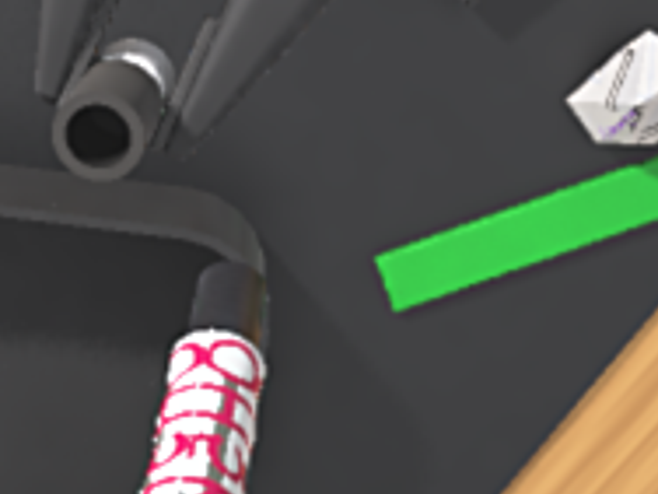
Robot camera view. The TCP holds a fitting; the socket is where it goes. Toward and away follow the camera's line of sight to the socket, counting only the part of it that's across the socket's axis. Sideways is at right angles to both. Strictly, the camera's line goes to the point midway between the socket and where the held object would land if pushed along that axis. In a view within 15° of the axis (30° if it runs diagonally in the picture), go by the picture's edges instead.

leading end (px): [233, 286]
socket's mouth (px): [98, 136]
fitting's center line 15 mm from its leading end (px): [214, 382]
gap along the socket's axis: 15 mm
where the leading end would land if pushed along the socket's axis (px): [249, 234]

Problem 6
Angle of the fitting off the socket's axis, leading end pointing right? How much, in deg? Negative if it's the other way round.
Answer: -7

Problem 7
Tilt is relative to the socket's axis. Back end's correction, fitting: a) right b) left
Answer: b

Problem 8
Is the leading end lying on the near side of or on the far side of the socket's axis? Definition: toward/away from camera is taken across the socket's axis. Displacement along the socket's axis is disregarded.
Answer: far side

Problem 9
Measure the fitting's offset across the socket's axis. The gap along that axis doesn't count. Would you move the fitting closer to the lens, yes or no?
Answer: Yes

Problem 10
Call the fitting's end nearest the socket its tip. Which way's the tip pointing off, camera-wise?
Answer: Toward the camera.

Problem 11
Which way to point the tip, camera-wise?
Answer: Away from the camera.
